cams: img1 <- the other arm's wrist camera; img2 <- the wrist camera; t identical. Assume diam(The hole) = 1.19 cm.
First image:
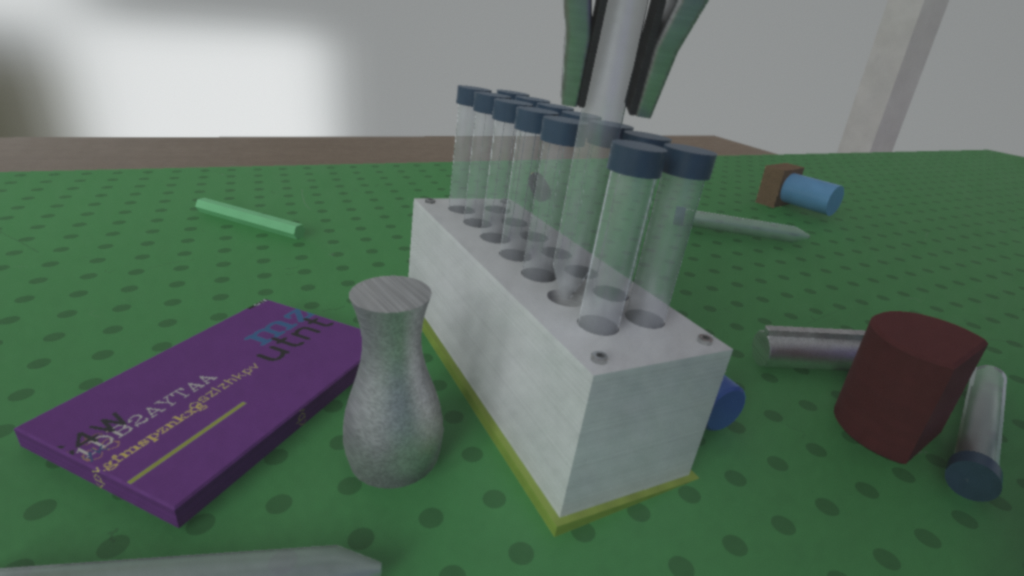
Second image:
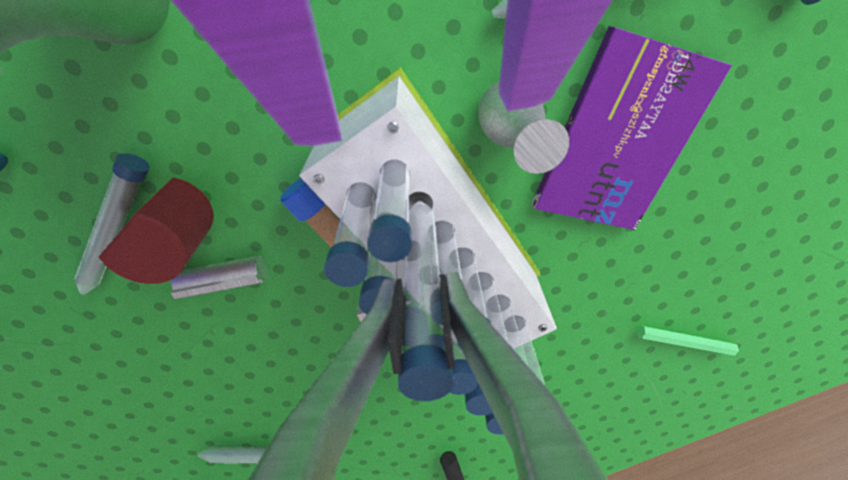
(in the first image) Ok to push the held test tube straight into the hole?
Yes. It's lined up and straight, so push it straight in.
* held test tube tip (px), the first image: [565, 297]
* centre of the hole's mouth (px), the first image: [566, 297]
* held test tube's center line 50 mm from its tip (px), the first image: [598, 130]
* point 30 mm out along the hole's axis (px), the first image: [585, 203]
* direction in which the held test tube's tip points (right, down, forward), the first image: [-0.14, 0.91, 0.40]
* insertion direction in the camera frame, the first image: [-0.15, 0.91, 0.39]
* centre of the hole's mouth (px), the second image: [419, 204]
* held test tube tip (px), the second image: [419, 204]
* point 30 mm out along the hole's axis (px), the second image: [420, 245]
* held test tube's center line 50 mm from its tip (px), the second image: [422, 279]
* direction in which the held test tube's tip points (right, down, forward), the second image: [-0.03, -0.55, 0.83]
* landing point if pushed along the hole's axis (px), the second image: [419, 204]
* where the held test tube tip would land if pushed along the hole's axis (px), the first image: [565, 297]
